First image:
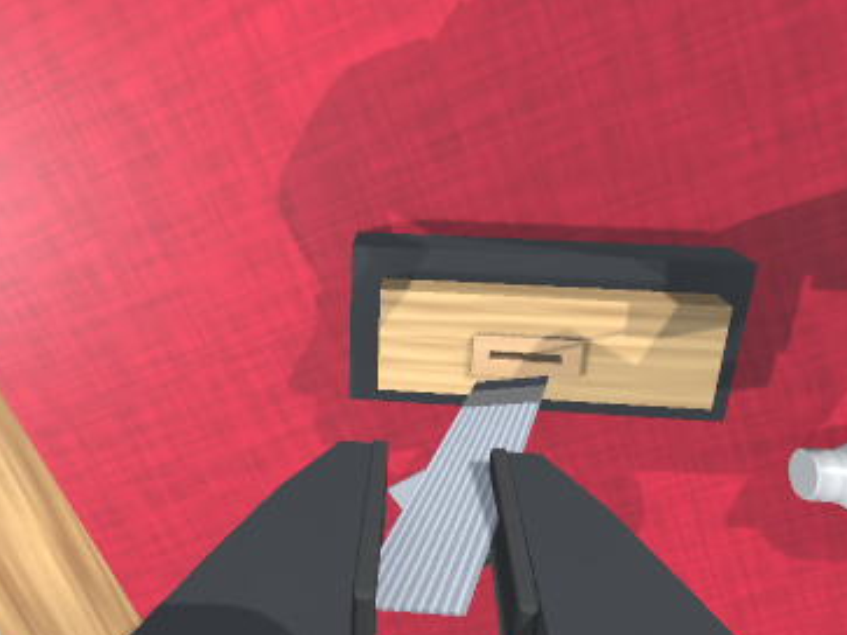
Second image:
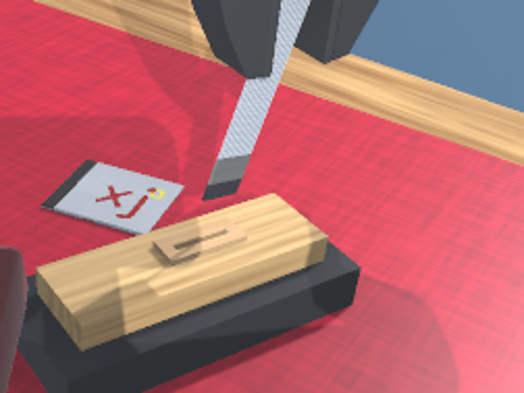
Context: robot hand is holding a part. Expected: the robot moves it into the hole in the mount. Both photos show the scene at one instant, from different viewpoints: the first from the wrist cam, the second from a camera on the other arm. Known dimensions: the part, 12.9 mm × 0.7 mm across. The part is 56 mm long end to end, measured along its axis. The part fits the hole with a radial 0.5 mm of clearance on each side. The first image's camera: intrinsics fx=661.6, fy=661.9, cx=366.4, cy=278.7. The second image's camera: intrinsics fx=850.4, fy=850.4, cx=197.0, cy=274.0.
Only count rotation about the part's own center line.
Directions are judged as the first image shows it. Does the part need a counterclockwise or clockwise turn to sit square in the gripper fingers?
Clockwise

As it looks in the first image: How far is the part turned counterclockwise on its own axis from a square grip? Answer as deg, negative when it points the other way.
+18

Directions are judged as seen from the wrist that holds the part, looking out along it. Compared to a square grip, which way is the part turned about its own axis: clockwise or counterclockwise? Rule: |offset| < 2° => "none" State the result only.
Counterclockwise

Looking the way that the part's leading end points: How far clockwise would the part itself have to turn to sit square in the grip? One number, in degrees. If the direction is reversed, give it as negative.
+18
